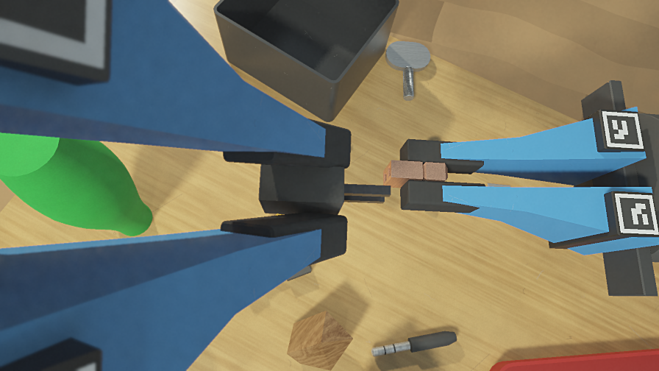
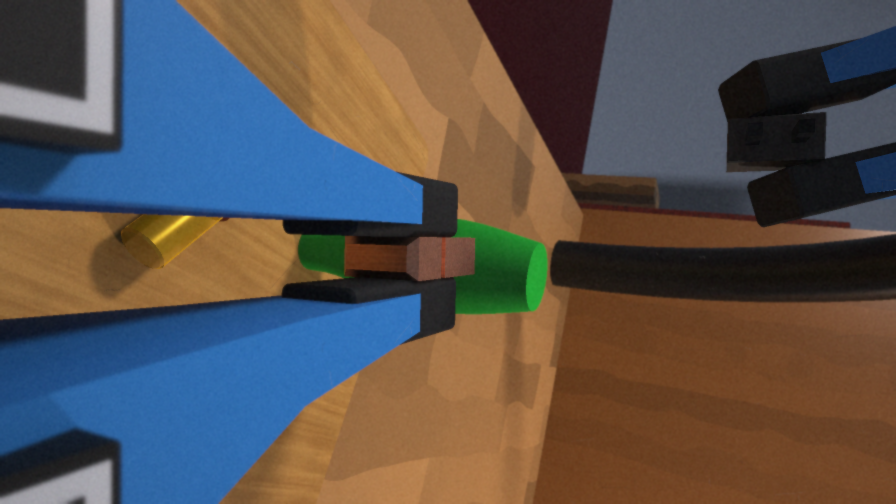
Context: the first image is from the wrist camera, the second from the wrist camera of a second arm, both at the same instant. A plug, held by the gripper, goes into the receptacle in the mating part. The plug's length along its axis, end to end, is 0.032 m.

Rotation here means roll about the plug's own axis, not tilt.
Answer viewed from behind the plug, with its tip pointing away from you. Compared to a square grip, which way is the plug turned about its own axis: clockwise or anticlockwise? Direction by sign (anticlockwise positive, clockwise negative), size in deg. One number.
+16.0
